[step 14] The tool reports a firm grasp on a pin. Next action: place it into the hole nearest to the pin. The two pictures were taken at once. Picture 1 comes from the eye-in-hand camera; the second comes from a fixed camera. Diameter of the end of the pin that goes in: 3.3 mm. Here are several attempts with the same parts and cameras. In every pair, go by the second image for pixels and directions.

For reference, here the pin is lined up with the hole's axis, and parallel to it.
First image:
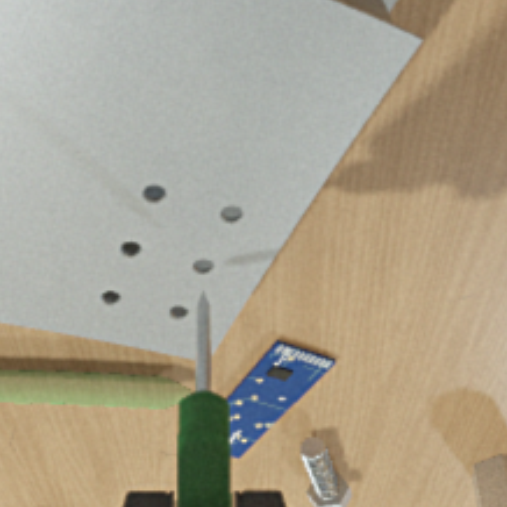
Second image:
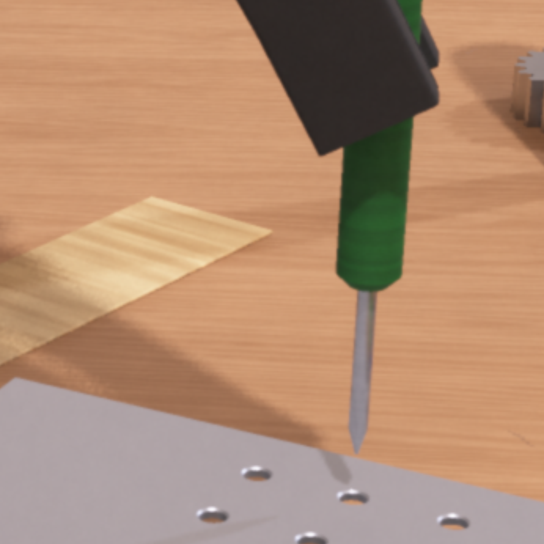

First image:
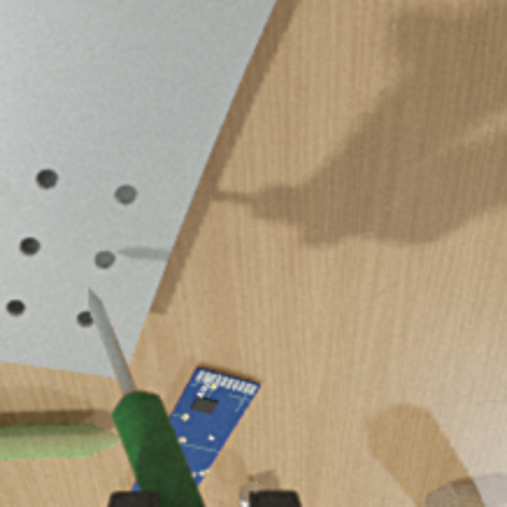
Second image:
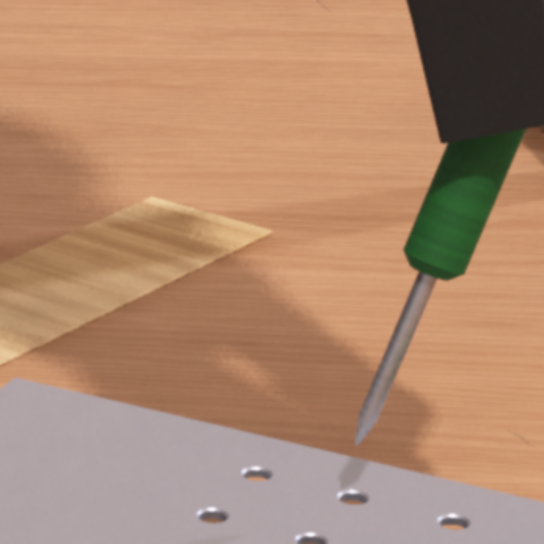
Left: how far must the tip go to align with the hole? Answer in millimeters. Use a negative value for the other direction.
-0.1
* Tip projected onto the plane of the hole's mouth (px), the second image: [352, 507]
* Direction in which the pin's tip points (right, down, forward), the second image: [-0.34, 0.91, 0.23]
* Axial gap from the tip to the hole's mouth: 11.8 mm

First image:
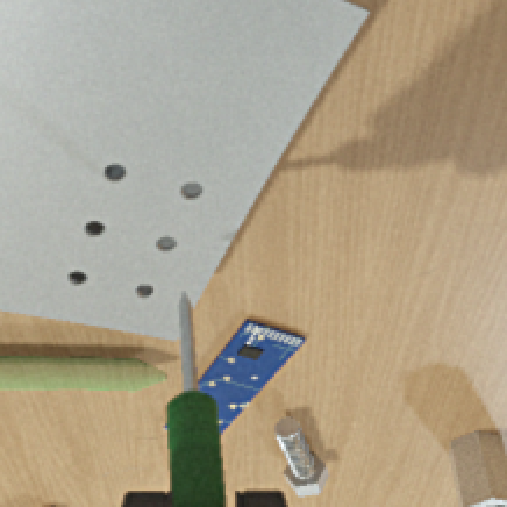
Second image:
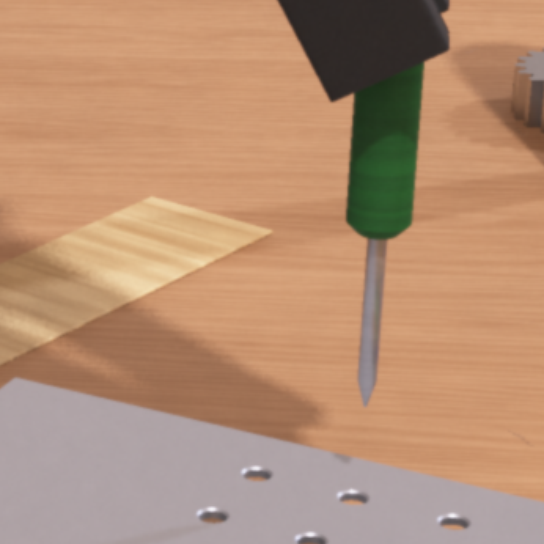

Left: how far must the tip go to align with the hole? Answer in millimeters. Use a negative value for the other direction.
0.9
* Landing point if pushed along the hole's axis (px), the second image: [359, 487]
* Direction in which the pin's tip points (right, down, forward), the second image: [0.01, 0.92, 0.39]
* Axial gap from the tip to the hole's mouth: 15.3 mm
